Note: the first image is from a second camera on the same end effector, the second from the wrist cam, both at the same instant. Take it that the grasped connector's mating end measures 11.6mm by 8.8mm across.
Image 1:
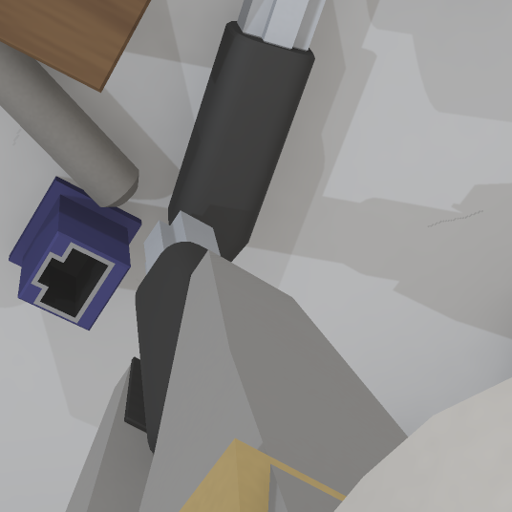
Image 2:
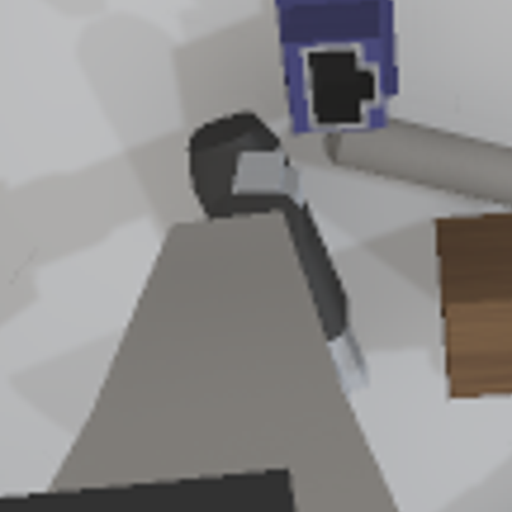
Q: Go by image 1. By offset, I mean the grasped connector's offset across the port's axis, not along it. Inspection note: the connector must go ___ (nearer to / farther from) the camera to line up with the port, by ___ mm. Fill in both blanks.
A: Farther from, 6.0 mm
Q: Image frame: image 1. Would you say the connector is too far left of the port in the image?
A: No
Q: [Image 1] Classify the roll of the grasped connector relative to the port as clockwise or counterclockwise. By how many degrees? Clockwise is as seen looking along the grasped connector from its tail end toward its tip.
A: Clockwise, 0.7°
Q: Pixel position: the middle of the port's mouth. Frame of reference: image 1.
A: [74, 283]
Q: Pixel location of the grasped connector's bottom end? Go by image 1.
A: [178, 245]
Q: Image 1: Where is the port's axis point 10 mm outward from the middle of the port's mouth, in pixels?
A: [73, 312]
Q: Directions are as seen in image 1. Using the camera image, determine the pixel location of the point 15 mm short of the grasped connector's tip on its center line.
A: [186, 287]
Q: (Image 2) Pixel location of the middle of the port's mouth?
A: [335, 87]
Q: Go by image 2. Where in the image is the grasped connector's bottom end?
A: [266, 183]
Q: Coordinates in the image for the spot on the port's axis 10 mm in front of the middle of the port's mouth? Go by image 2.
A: [333, 118]
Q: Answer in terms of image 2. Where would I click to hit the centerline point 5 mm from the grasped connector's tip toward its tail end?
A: [263, 200]
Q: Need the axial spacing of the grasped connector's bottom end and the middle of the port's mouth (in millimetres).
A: 0.1 mm
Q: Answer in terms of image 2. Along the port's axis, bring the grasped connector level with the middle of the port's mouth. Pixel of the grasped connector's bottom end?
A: [266, 183]
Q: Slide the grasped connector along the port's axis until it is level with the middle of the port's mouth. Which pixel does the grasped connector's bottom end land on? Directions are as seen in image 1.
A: [178, 244]
